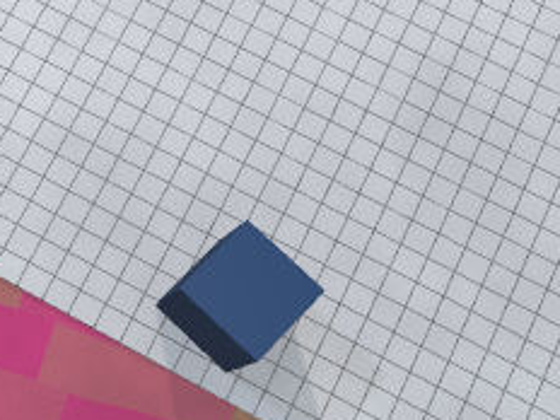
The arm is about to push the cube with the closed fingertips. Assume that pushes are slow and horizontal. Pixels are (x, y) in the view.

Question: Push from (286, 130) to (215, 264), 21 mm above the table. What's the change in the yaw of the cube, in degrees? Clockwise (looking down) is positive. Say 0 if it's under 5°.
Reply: -42
